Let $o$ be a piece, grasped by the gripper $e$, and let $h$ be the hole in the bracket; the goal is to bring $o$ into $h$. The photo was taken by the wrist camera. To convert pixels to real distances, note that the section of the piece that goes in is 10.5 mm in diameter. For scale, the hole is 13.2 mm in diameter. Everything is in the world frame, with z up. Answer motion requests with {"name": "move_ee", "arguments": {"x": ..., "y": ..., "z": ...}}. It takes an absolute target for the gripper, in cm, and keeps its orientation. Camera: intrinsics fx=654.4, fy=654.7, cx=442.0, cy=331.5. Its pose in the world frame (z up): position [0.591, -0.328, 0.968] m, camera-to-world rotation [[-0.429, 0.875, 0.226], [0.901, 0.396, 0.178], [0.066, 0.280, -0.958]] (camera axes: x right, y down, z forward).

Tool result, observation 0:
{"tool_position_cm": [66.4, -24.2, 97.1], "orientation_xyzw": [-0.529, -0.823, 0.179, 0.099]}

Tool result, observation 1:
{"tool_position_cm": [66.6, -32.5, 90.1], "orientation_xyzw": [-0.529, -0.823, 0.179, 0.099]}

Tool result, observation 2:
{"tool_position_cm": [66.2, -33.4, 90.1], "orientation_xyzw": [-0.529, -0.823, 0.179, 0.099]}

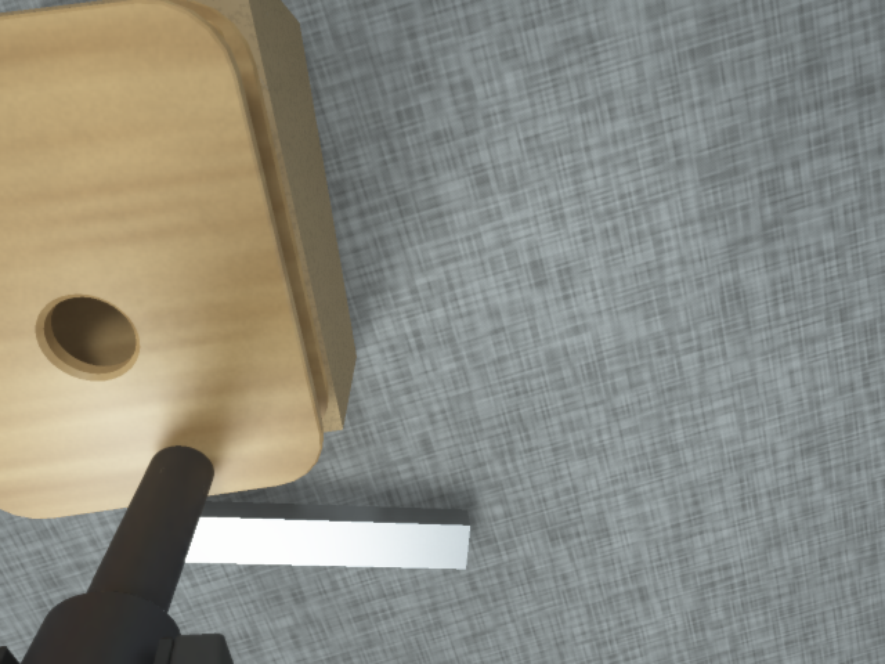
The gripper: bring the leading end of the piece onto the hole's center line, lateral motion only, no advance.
{"name": "move_ee", "arguments": {"x": 64.4, "y": -35.3, "z": 90.6}}
